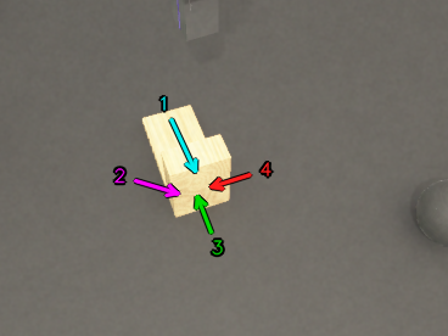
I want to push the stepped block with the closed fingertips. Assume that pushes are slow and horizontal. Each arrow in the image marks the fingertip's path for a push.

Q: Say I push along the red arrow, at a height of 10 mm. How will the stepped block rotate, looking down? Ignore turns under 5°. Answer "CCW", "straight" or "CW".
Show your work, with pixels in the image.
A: The push goes from (249, 174) to (211, 186).
In the image, it goes mostly left.
The center of mass is at (190, 165). Projected to the push's height, it's at (190, 173).
The push's line passes below the center of mass.
Pushing left, below the center of mass, turns it clockwise.
Answer: CW
